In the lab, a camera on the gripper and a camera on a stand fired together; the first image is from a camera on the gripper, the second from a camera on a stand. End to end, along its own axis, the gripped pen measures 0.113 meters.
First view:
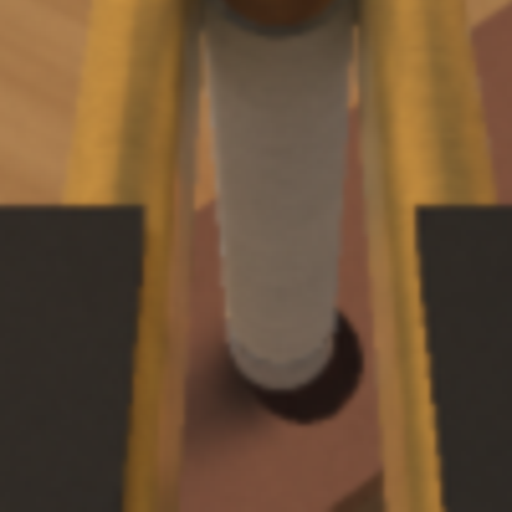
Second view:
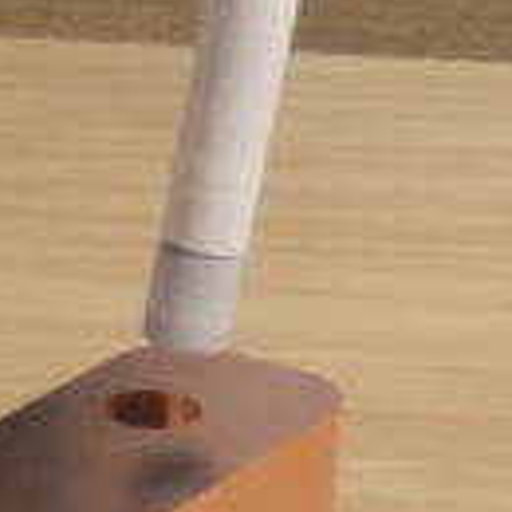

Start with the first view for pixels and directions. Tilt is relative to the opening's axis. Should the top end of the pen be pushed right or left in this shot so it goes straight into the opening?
Right.

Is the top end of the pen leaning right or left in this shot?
Left.

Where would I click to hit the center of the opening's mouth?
(302, 359)

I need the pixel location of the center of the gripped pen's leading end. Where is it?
(280, 336)

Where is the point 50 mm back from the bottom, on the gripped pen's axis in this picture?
(279, 175)

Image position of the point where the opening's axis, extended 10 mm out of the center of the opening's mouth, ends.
(322, 333)

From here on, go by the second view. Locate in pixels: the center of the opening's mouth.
(150, 409)

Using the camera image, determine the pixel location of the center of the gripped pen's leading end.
(181, 347)

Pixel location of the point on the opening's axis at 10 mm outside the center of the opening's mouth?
(155, 317)

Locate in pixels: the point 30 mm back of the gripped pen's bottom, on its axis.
(239, 59)

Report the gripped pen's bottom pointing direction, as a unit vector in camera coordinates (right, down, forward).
[-0.20, 0.90, 0.38]

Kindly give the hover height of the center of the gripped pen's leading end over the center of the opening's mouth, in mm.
6.6 mm

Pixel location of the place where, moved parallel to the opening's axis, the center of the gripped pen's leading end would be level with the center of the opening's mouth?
(178, 407)

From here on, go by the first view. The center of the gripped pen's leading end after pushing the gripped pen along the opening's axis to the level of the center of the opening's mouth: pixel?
(269, 352)

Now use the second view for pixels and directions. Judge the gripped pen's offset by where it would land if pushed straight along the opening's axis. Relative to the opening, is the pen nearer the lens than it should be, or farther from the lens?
Farther

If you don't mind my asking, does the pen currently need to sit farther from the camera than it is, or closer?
closer

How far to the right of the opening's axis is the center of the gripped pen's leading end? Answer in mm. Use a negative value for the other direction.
+2.8

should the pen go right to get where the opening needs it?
no
